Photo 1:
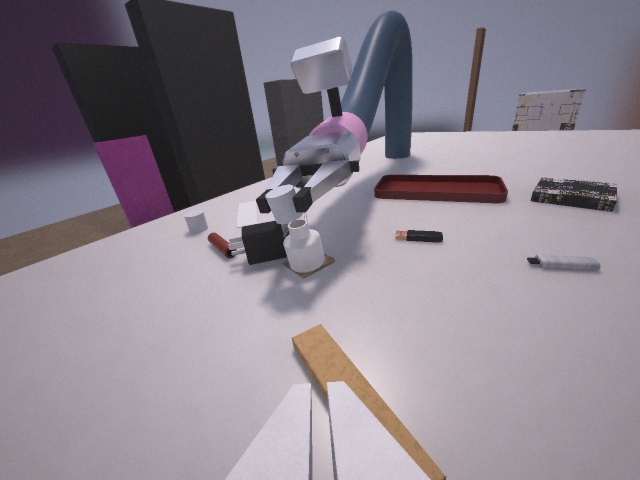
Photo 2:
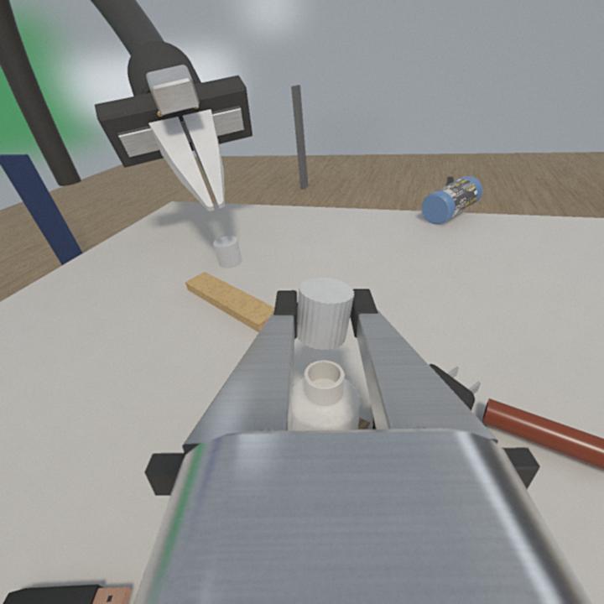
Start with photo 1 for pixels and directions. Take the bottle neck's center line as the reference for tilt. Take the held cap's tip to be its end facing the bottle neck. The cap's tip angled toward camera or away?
toward
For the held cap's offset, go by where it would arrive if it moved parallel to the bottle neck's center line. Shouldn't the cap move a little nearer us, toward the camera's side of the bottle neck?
No
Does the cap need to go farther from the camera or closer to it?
Farther from the camera, by 11.2 mm.
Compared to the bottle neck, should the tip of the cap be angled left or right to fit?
Left.
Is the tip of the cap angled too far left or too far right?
Too far right
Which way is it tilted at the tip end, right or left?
right
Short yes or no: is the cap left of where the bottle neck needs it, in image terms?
Yes
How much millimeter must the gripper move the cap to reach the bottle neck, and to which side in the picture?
5.1 mm to the right
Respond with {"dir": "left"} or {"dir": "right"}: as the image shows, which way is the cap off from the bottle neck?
{"dir": "left"}
